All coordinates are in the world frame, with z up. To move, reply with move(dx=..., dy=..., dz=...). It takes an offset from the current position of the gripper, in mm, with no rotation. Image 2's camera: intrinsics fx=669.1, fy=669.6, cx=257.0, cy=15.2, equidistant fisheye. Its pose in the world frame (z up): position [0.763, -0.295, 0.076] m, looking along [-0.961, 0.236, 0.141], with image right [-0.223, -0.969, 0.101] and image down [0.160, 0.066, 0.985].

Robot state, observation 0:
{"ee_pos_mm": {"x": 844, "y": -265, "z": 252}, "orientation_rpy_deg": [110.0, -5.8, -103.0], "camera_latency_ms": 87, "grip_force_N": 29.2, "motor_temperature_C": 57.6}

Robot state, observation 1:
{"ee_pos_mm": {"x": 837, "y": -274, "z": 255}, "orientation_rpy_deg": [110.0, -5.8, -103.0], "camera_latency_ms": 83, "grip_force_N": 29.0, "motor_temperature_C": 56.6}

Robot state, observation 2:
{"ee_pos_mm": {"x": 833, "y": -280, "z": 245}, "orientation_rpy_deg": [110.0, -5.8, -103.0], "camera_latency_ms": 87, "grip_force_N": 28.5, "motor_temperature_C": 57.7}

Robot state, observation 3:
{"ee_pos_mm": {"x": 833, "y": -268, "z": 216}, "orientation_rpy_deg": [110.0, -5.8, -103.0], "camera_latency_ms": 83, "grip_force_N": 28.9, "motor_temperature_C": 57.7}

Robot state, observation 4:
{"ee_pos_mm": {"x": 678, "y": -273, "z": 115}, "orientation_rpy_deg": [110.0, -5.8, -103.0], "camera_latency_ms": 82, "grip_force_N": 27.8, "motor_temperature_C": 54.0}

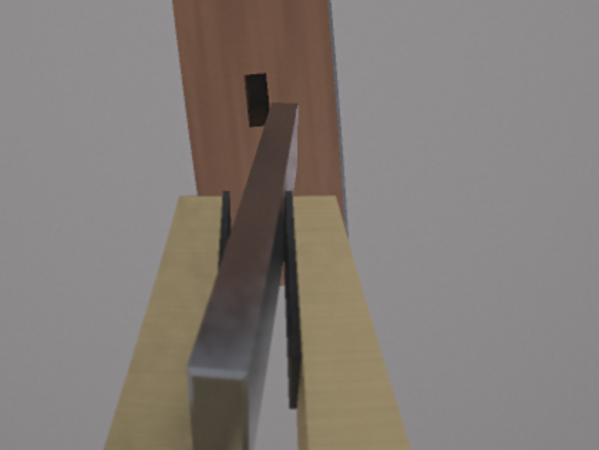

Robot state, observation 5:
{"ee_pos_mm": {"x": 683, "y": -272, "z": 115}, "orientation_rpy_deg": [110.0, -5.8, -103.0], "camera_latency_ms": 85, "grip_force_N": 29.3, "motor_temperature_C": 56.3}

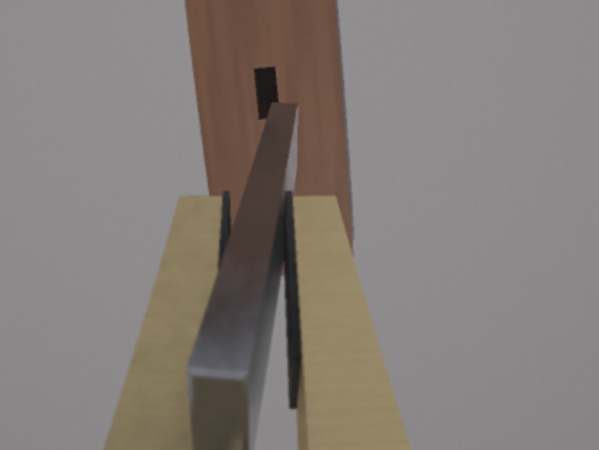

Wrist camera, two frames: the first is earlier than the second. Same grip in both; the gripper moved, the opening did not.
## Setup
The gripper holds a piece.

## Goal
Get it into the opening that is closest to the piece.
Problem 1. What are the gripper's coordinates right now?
{"x": 683, "y": -272, "z": 115}
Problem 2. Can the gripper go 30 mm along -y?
move(dx=0, dy=-30, dz=0)
